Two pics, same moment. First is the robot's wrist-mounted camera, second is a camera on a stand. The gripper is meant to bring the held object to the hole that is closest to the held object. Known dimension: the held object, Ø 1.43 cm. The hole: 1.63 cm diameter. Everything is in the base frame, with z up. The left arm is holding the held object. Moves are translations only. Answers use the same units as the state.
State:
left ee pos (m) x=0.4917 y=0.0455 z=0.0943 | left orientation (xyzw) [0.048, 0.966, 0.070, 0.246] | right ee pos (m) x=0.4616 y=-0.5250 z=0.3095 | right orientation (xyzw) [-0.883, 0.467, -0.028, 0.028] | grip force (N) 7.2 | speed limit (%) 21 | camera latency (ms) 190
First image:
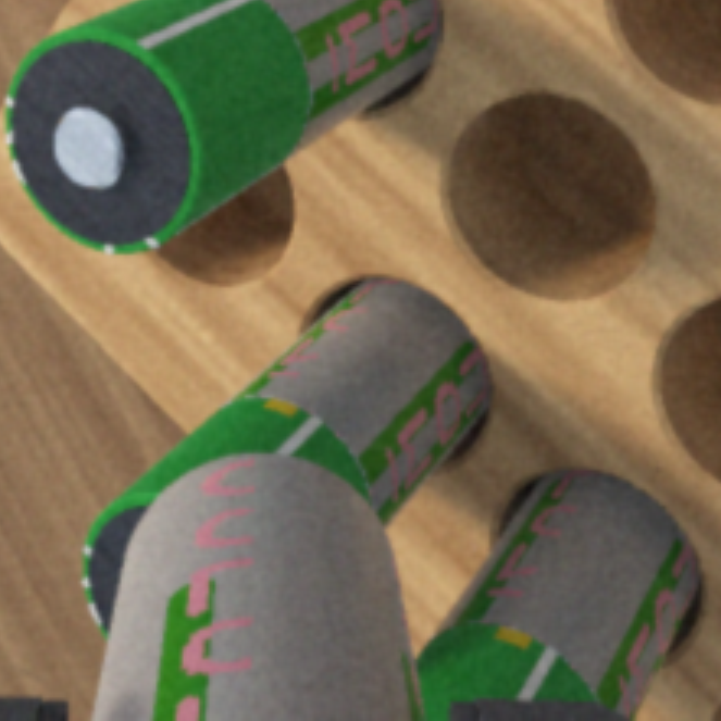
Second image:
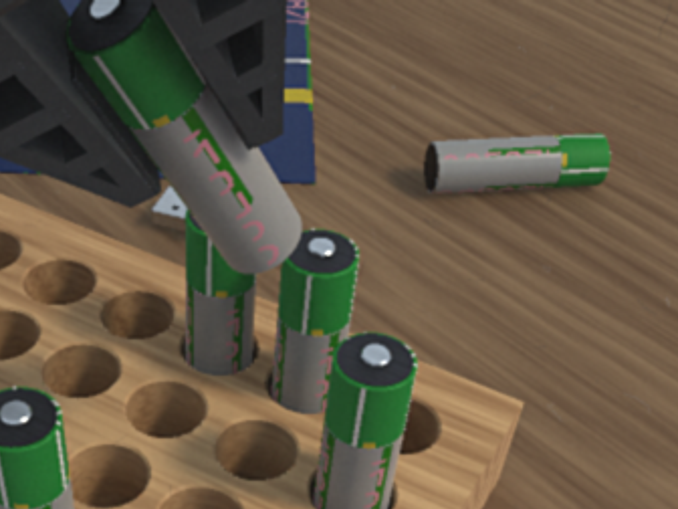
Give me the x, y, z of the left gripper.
x=0.4917 y=0.0455 z=0.0943
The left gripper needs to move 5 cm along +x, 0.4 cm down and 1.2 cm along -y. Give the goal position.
x=0.5417 y=0.0335 z=0.0903
